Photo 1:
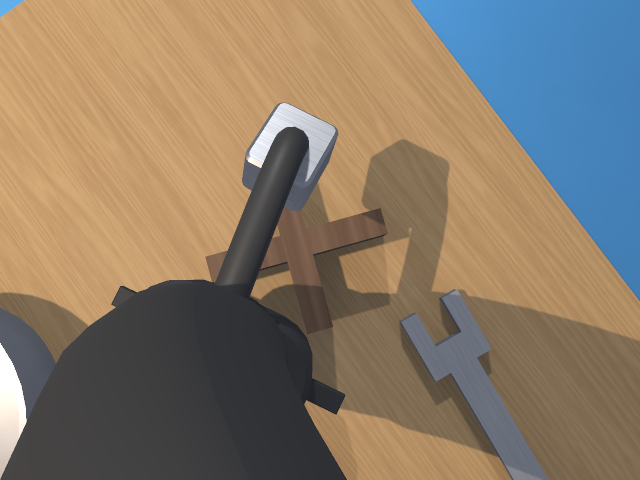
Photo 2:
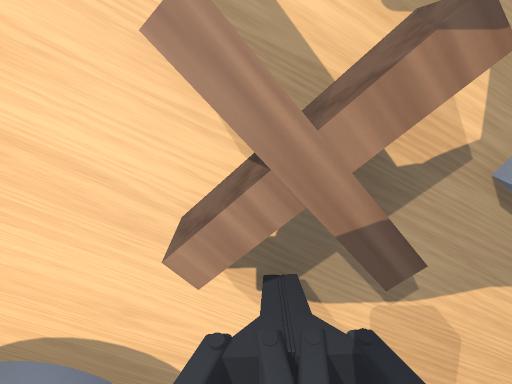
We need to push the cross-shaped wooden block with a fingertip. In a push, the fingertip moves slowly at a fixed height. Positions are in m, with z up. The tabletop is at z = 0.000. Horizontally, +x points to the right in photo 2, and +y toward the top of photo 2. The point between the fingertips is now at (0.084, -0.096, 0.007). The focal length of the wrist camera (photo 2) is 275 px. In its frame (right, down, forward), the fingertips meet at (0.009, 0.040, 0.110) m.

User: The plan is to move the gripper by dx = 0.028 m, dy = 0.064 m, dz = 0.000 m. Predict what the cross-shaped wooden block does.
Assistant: It slides, and turns counterclockwise by about 40° (seen from above).

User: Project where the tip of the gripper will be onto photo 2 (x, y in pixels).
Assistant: (379, 129)

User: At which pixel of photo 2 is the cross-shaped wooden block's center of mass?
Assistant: (302, 155)
